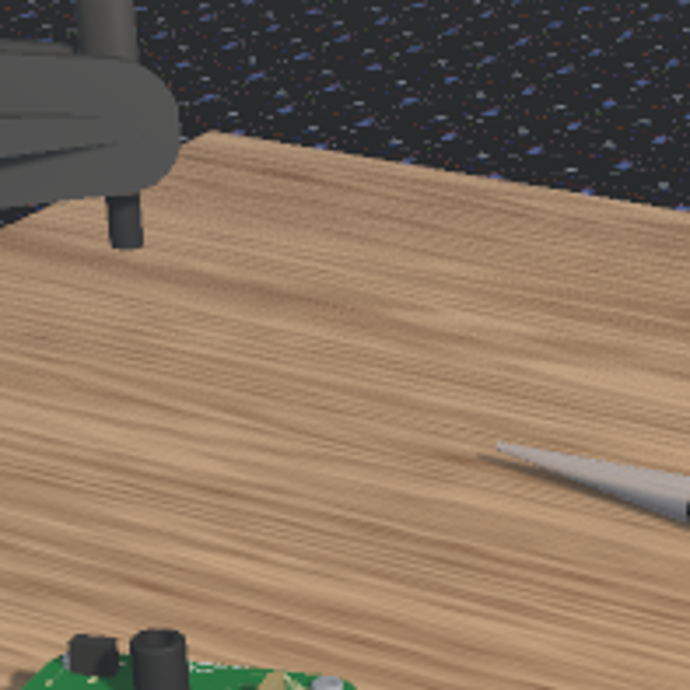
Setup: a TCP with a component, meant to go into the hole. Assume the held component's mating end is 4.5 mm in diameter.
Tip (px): (127, 246)
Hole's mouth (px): (157, 638)
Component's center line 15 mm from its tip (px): (115, 126)
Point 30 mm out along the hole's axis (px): (138, 448)
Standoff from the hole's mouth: 57.8 mm
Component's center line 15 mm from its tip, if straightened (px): (115, 126)

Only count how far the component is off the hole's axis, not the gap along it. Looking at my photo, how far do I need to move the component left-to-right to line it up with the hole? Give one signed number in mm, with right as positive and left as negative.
-1.1 mm

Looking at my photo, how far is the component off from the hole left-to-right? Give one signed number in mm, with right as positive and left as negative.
+1.1 mm

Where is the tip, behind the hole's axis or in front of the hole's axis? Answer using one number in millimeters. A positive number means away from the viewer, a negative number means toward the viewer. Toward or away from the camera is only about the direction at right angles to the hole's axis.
0.2
